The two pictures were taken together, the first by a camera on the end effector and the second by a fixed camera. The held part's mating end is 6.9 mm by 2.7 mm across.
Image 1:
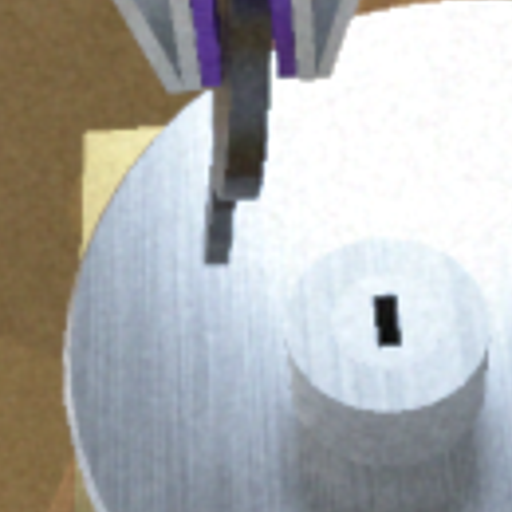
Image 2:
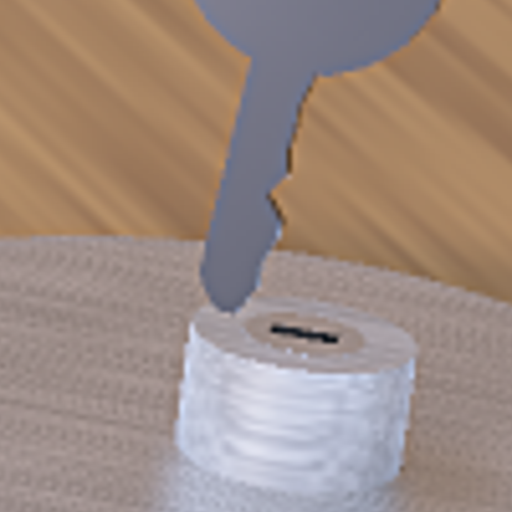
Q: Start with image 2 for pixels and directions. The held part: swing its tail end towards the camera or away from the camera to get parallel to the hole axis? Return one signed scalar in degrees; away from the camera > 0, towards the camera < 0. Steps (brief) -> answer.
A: If it were straight, the held part would be seen about 72° from end-on
It's seen about 79° from end-on
Its tail end leans 79 - 72 = 7° away from the camera, so its leading end points towards the camera
=> -7

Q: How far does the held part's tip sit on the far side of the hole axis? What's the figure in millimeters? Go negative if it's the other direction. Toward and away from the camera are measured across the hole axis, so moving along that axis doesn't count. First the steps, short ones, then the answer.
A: Image 2: leading end at x=227, y=310, hole at x=304, y=334
Image 1: leading end at x=215, y=257, hole at x=387, y=320
Let g be the gap along the axis, d the offset away from image 2's camera, and s the offset to the right in image 2
s ≈ -8.1 mm
In image 2 it looks 1.3 mm out along the axis: 0.95 g + 0.32 d = 1.3
In image 1 it looks -19.5 mm across the axis (right is positive): 0.97 d + 0.23 s = -19.5
Solving: g = 7.5 mm, d = -18.2 mm
=> -18.2

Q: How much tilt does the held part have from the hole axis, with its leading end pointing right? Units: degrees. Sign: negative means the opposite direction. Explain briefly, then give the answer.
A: Leading end at x=227, y=310
30 mm back along its center line: x=298, y=17
If it were straight, that would be at x=266, y=18
The difference has a component of 32.1 px right
At about 10.28 px/mm, that's 32.1 / 10.28 = 3.1 mm
Its tail end leans asin(3.1 / 30) = 6° that way, so its leading end points left
=> -6

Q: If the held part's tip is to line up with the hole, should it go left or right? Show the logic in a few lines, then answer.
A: Leading end at x=227, y=310, hole at x=304, y=334
Gap along the axis ≈ 7.5 mm
Pushed straight in, it lands at x=217, y=381
Its miss has a component of 79.6 px left
Scale that way ≈ 9.85 px/mm
Offset = 79.6 / 9.85 = 8.1 mm
=> Right

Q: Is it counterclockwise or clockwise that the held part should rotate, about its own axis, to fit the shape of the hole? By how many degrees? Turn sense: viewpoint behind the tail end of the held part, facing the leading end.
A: 0 degrees
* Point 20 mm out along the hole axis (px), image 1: x=385, y=218
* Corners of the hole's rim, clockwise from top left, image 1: x=371, y=295, x=396, y=293, x=402, y=346, x=377, y=348
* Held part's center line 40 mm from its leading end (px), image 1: x=240, y=47
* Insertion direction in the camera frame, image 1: [0.06, 0.65, 0.76]
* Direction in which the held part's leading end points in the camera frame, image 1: [-0.09, 0.59, 0.80]
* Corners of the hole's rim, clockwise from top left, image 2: x=273, y=324, x=340, y=336, x=335, y=344, x=268, y=332
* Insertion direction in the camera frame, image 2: [-0.13, 0.96, 0.26]
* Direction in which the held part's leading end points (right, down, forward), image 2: [-0.24, 0.96, 0.13]
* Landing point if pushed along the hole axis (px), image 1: x=220, y=294

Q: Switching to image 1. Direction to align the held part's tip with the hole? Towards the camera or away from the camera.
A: Towards

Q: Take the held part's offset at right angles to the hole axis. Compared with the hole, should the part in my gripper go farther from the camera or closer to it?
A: It should go closer to the camera.
